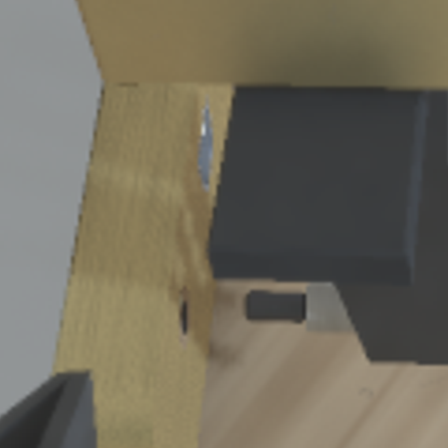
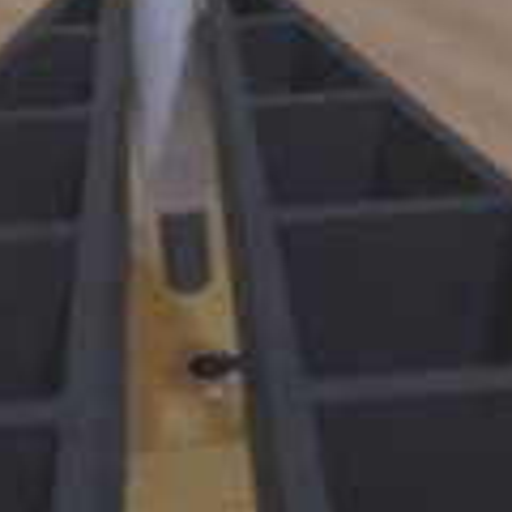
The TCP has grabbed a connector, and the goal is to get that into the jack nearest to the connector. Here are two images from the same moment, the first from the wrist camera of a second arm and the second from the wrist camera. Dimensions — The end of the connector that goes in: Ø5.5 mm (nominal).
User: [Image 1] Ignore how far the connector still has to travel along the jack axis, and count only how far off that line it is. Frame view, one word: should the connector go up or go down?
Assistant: down
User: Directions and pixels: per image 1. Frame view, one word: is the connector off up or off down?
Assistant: up
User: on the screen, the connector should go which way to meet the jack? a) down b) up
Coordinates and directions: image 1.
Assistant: a
